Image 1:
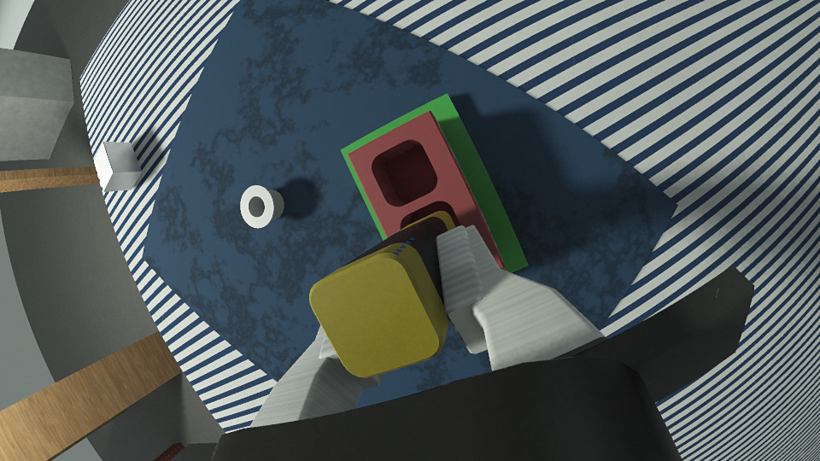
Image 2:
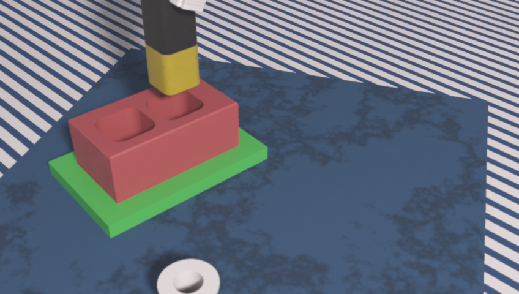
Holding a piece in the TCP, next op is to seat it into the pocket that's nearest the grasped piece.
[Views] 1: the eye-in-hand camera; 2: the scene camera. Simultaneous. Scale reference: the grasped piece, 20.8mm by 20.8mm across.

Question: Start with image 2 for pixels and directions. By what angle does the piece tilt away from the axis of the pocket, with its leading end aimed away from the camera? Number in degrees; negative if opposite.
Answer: 1
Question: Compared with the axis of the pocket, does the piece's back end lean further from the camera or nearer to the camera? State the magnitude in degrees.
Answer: Nearer, 1 deg
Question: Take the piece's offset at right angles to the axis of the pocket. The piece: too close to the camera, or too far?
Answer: Too far
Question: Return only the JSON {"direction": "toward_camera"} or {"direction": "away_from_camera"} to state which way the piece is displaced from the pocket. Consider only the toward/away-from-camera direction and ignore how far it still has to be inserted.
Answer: {"direction": "away_from_camera"}
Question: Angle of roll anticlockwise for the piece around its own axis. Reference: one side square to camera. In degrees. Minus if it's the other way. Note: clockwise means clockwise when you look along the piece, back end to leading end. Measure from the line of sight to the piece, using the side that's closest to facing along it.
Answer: 31
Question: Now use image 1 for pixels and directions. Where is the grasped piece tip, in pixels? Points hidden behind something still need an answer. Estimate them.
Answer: (434, 241)
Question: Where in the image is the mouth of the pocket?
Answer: (433, 234)
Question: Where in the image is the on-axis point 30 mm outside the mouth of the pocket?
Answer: (422, 247)
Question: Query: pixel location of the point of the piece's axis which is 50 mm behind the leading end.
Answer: (408, 275)
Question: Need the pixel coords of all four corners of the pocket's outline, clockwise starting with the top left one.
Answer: (395, 220), (446, 195), (471, 248), (419, 271)
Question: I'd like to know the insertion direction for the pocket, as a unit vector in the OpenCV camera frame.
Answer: [0.19, -0.14, 0.97]
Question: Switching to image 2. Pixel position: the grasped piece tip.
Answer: (174, 83)
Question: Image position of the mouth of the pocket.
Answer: (174, 104)
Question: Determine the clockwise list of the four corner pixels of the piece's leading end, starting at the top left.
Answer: (148, 81), (179, 69), (200, 84), (169, 97)
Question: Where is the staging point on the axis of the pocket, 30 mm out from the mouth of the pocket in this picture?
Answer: (169, 52)
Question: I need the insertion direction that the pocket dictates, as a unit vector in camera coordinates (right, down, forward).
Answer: [0.00, 0.81, 0.59]
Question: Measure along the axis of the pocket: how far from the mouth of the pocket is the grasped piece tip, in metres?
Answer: 0.0115 m
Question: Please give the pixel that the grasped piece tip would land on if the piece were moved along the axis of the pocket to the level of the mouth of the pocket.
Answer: (176, 102)
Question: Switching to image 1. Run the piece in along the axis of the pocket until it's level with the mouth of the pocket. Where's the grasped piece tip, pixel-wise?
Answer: (437, 237)
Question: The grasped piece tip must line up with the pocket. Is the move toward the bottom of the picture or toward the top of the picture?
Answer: Up
